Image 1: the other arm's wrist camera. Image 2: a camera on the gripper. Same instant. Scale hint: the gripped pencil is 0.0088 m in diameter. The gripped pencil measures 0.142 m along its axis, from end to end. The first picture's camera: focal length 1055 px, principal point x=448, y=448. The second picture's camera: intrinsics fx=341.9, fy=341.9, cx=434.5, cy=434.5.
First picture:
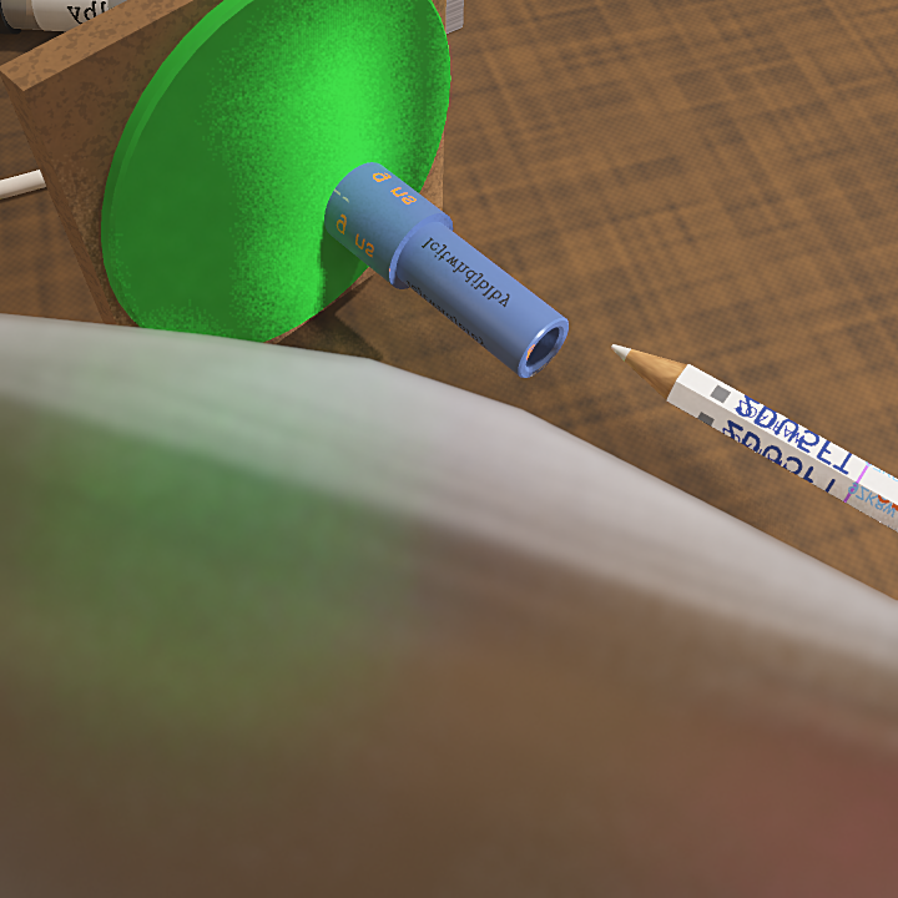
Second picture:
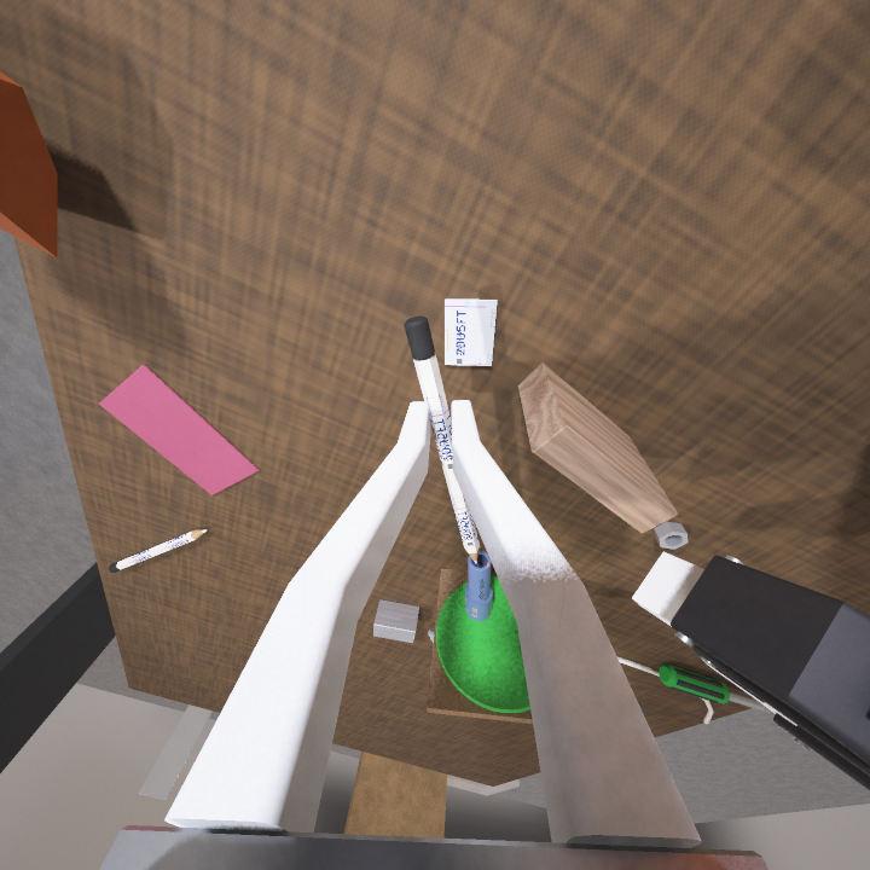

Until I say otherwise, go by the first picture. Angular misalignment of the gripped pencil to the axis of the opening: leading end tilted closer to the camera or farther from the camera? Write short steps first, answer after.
If it were straight, the gripped pencil would be seen about 72° from end-on
It's seen about 77° from end-on
Its back end leans 77 - 72 = 5° farther from the camera, so its leading end points closer to the camera
Answer: closer

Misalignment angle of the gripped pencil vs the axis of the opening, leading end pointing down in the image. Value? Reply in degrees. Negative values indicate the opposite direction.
8

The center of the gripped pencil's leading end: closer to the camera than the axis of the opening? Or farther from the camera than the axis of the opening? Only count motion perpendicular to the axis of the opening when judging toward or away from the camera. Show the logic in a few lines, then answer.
The first picture: leading end at x=612, y=346, opening at x=544, y=349
The second picture: leading end at x=476, y=562, opening at x=479, y=559
Let g be the gap along the axis, d the offset away from the first picture's camera, and s the offset downward in the first picture
s ≈ -8.3 mm
In the first picture it looks 9.4 mm out along the axis: 0.94 g + 0.35 d + 0.01 s = 9.4
In the second picture it looks -2.1 mm across the axis (right is positive): -0.56 d + 0.83 s = -2.1
Solving: g = 13.3 mm, d = -8.6 mm
Answer: closer

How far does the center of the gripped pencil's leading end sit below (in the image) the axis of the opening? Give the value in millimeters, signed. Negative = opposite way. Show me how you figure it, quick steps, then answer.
Leading end at x=612, y=346, opening at x=544, y=349
Gap along the axis ≈ 13.3 mm
Pushed straight in, it lands at x=559, y=305
Its miss has a component of 43.1 px up in the image
Scale that way ≈ 5.21 px/mm
Offset = 43.1 / 5.21 = 8.3 mm
Answer: -8.3

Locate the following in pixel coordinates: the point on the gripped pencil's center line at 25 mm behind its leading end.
x=732, y=413

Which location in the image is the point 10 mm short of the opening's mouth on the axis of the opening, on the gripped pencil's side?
x=582, y=379

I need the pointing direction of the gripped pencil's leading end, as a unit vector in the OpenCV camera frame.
[-0.81, -0.51, 0.30]

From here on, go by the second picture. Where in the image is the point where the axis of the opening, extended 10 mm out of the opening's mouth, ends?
x=479, y=549

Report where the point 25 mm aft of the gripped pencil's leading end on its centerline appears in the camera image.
x=468, y=534

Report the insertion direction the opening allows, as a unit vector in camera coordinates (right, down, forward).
[0.06, 0.83, 0.56]

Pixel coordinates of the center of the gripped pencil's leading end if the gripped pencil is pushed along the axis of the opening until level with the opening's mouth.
x=475, y=576

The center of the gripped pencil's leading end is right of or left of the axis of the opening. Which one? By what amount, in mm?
2.1 mm left

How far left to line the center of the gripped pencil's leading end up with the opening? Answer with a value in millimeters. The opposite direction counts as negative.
-2.1
